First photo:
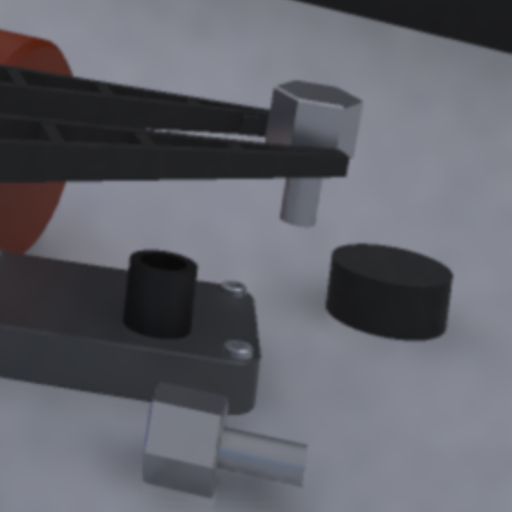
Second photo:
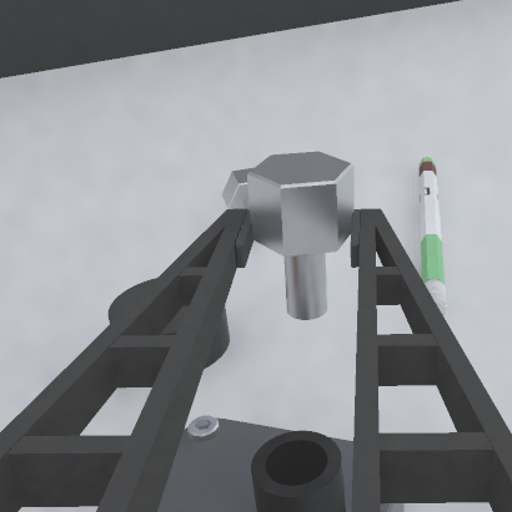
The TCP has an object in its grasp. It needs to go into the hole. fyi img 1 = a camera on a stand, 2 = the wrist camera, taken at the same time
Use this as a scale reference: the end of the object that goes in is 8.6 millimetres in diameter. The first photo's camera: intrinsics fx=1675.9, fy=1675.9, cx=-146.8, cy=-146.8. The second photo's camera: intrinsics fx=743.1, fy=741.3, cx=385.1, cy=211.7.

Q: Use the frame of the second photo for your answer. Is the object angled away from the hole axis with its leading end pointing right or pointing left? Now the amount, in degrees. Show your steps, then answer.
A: Leading end at (307, 309)
30 mm back along its center line: (301, 177)
If it were straight, that would be at (295, 179)
The difference has a component of 6.4 px right
At about 5.14 px/mm, that's 6.4 / 5.14 = 1.2 mm
Its back end leans asin(1.2 / 30) = 2° that way, so its leading end points left
So: 2 degrees left
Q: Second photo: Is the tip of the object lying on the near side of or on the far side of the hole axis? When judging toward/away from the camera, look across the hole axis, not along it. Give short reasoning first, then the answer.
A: The second photo: leading end at (307, 309), hole at (296, 461)
The first photo: leading end at (297, 220), hole at (163, 261)
Let g be the gap along the axis, d the offset away from the second photo's camera, and s the offset to the right in the second photo
s ≈ 4.9 mm
In the second photo it looks 30.3 mm out along the axis: 0.73 g + 0.69 d - 0.02 s = 30.3
In the first photo it looks 30.3 mm across the axis (right is positive): 0.9 d + 0.44 s = 30.3
Solving: g = 12.1 mm, d = 31.3 mm
So: Far side
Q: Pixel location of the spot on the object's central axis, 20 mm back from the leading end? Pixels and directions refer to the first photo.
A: (310, 141)
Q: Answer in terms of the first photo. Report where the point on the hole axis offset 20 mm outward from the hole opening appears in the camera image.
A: (172, 181)
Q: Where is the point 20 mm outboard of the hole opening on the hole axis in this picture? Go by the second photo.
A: (286, 372)
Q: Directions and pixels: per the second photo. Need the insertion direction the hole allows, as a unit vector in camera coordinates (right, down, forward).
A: [0.03, 0.90, 0.43]
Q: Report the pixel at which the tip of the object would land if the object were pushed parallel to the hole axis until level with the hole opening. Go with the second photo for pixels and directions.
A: (311, 356)
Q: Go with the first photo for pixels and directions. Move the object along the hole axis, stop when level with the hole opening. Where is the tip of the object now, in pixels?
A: (291, 268)
